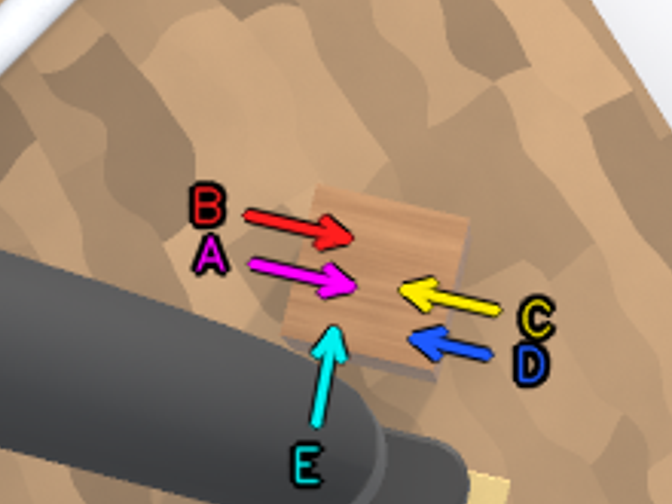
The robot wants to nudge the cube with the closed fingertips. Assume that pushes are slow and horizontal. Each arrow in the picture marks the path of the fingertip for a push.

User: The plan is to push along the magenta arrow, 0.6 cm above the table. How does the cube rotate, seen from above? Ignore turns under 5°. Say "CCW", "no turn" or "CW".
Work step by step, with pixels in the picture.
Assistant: The push goes from (253, 263) to (349, 286).
In the picture, it goes mostly right.
The center of mass is at (378, 286). Projected to the push's height, it's at (381, 293).
The push's line passes through the center of mass.
Pushing right, through the center of mass, slides it with almost no turn.
Answer: no turn
